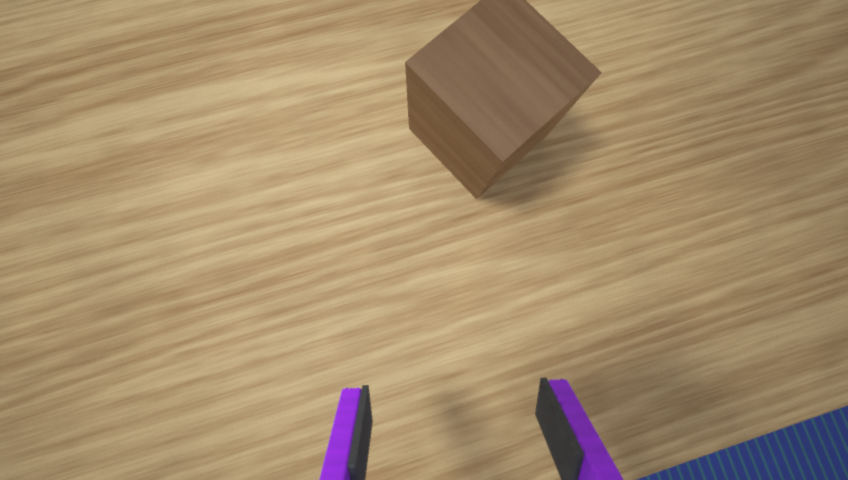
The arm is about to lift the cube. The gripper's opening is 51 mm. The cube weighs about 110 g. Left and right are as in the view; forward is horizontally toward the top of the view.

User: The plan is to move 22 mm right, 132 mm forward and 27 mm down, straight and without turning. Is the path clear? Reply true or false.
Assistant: false

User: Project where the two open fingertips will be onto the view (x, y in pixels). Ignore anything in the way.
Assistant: (436, 66) and (550, 64)
